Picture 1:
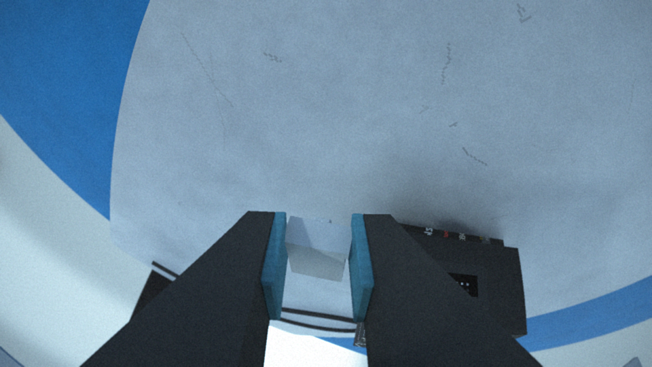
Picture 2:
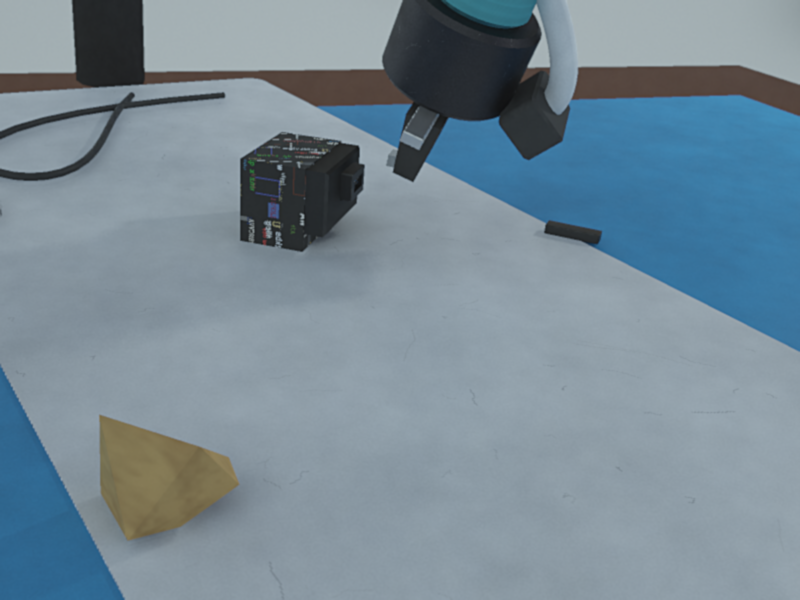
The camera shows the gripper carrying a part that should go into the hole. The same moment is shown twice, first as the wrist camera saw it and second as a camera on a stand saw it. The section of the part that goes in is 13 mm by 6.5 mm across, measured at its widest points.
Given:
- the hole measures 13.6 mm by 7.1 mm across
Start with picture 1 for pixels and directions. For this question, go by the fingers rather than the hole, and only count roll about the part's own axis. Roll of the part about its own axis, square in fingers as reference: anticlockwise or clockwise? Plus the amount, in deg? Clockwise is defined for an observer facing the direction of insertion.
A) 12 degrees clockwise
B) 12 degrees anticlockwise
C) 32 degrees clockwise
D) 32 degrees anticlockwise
A

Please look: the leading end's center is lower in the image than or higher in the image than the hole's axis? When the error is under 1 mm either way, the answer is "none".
Higher

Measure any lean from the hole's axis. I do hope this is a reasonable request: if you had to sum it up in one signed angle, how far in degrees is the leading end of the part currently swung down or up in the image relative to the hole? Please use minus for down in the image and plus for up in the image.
-3°
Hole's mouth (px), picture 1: (458, 284)
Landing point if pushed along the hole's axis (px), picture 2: (380, 156)
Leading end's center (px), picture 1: (319, 266)

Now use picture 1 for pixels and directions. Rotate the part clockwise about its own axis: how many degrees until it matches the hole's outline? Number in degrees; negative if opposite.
-1
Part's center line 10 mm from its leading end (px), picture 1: (318, 247)
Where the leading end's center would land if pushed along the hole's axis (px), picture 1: (318, 273)
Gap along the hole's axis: 5.0 mm
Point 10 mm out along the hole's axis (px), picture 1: (474, 271)
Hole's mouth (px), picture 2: (358, 182)
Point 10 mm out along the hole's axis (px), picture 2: (376, 185)

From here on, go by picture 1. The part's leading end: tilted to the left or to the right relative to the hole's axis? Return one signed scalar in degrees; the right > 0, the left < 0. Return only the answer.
2

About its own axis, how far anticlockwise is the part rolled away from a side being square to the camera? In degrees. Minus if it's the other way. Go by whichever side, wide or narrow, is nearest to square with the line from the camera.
-15
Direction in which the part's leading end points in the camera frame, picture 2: [-0.97, -0.21, 0.15]
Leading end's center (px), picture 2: (389, 157)

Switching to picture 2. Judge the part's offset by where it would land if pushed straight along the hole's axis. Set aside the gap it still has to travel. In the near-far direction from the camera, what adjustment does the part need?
Move it nearer the camera.

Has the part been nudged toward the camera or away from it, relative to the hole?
Away from it
